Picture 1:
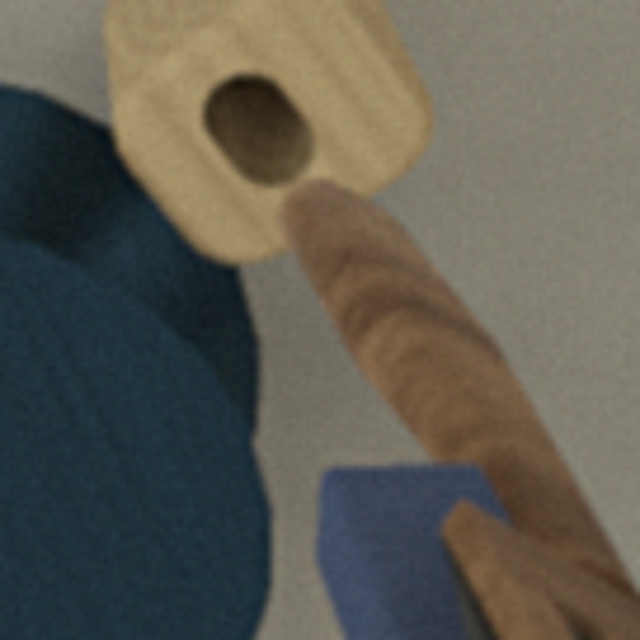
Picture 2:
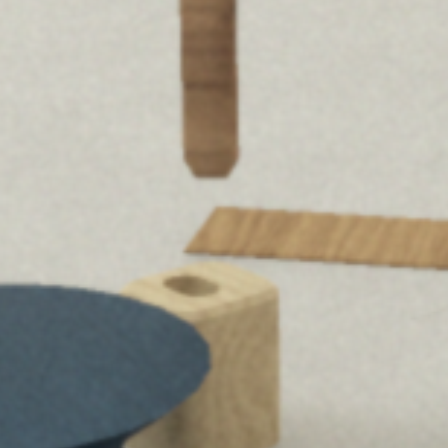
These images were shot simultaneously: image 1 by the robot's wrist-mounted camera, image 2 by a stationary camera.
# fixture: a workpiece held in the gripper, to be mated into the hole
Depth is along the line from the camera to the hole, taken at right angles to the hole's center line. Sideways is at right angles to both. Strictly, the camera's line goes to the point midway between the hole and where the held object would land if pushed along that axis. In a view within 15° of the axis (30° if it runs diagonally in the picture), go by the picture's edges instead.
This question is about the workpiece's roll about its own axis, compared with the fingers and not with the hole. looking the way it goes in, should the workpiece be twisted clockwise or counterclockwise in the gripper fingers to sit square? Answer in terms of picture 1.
counterclockwise

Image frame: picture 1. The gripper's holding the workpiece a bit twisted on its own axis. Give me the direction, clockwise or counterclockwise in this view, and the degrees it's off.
Clockwise, 32°

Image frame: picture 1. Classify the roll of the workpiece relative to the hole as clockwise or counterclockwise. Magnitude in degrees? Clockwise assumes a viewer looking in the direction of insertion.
21° counterclockwise

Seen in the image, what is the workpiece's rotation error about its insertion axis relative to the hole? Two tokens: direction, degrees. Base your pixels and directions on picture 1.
anticlockwise 21

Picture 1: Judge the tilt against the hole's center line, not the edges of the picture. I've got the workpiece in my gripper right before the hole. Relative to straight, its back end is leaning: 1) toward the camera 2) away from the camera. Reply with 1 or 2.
1

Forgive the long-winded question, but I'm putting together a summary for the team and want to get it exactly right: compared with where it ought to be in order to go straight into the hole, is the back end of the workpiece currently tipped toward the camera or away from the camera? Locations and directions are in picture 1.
Toward

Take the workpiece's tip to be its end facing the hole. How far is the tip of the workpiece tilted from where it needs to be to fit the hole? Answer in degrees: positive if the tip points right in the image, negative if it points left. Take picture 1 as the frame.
-4°

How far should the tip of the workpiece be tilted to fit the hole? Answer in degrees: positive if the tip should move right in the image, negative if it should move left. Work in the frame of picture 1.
+4°

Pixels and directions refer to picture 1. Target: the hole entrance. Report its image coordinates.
(259, 130)

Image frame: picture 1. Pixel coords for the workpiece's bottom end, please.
(334, 221)

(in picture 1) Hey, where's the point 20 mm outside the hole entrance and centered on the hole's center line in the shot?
(280, 204)

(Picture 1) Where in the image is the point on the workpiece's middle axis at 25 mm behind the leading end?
(377, 283)

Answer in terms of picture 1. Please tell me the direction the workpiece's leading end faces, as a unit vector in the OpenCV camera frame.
[0.07, -0.22, 0.97]

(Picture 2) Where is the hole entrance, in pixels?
(191, 285)

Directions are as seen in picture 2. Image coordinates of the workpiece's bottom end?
(211, 177)

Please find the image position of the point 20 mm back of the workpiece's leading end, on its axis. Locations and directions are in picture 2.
(209, 82)

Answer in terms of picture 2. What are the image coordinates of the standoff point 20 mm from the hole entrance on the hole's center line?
(189, 197)

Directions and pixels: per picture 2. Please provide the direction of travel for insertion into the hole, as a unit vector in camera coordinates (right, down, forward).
[-0.01, 0.94, 0.35]

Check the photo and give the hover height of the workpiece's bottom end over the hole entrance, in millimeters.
24.3

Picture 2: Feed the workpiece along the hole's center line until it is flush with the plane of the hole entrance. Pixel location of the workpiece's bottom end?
(213, 285)

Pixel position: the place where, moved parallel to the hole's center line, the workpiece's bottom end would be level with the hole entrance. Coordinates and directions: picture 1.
(303, 130)
